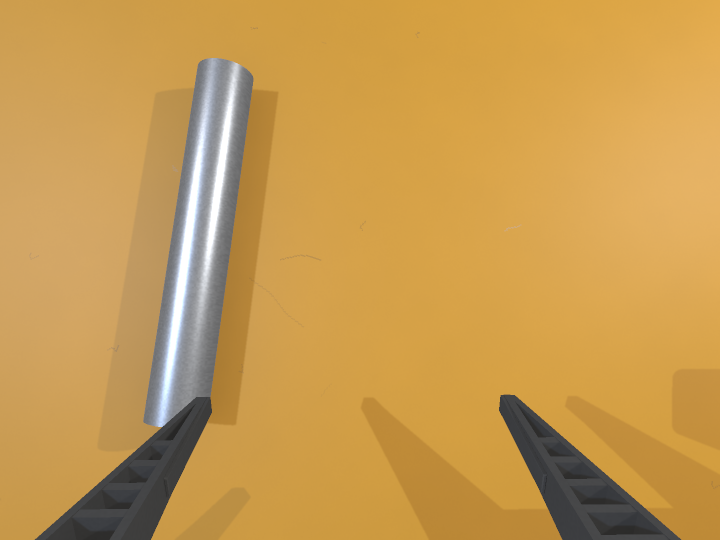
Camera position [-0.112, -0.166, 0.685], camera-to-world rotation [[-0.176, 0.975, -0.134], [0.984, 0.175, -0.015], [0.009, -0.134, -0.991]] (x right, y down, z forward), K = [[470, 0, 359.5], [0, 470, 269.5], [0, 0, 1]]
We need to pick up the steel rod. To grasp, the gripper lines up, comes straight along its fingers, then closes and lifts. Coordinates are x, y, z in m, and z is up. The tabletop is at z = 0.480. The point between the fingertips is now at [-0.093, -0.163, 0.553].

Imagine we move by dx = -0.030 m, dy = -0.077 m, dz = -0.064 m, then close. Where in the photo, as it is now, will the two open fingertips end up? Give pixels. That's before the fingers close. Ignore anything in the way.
[94, 277] and [283, 276]

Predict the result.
It's held firmly, and lifts cleanly.

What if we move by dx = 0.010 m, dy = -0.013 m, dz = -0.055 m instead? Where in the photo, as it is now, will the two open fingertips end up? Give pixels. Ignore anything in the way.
[216, 404] and [419, 402]

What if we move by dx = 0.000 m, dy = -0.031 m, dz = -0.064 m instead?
[185, 367] and [378, 366]

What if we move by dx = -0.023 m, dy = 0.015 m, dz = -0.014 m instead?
[289, 329] and [544, 328]

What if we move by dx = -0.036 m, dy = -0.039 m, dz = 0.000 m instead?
[105, 253] and [382, 252]

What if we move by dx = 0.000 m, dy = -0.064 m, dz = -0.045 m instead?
[77, 355] and [291, 353]

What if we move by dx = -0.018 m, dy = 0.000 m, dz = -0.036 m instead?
[253, 338] and [475, 336]

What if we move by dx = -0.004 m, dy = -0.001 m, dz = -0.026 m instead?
[234, 379] and [474, 378]
